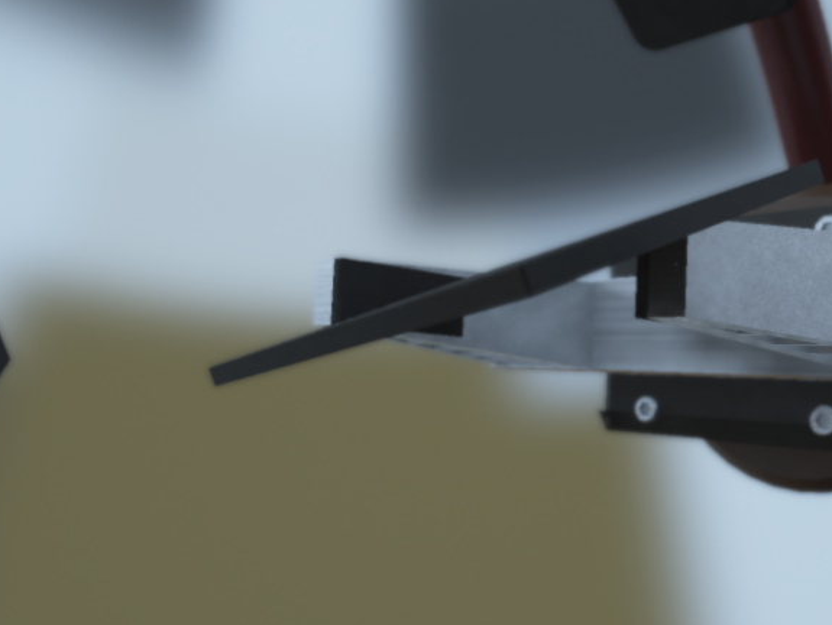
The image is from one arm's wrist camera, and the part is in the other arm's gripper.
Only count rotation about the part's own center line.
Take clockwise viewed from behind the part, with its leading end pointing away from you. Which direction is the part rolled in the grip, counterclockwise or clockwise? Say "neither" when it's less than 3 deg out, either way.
Clockwise
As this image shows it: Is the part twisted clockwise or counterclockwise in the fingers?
Counterclockwise
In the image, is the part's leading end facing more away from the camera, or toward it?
Toward
